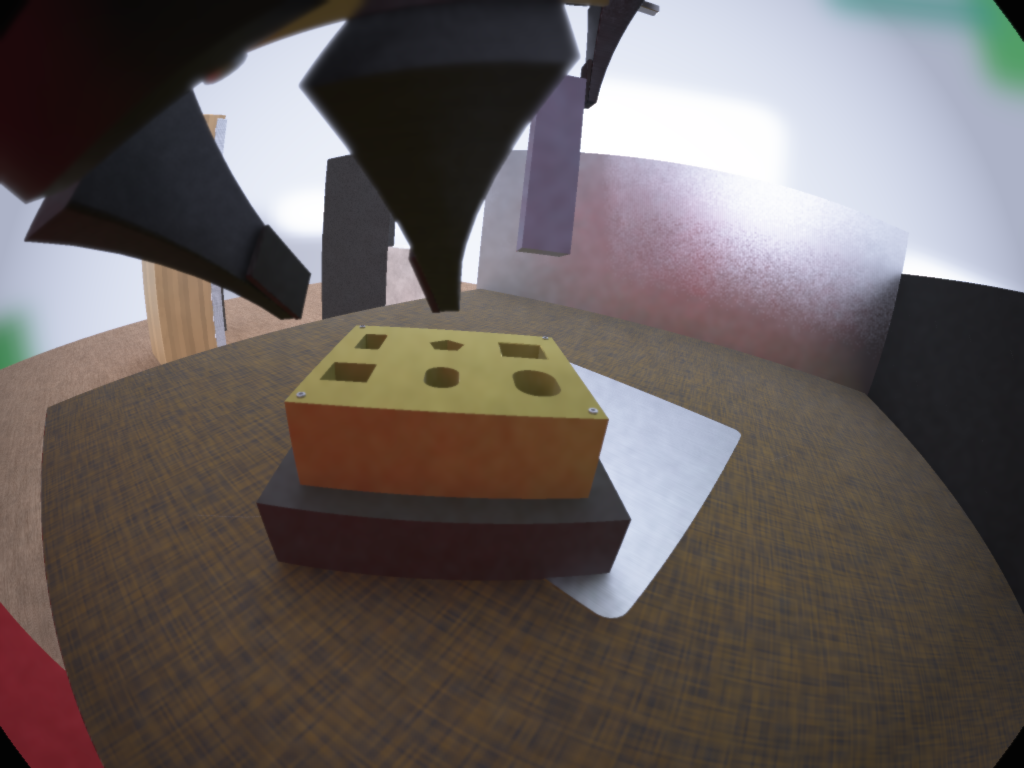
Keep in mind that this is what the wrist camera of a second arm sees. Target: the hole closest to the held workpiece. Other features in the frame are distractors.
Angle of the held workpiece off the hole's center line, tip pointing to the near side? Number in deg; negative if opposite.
8

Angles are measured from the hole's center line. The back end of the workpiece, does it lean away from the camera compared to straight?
Yes

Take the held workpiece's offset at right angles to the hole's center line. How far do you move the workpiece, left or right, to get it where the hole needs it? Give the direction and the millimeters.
4 mm left

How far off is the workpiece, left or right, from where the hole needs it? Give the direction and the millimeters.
4 mm right
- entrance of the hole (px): (522, 350)
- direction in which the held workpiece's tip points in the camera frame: [-0.10, 0.96, 0.25]
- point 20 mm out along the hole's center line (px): (526, 317)
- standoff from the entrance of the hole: 58 mm
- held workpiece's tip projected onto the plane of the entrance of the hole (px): (529, 351)
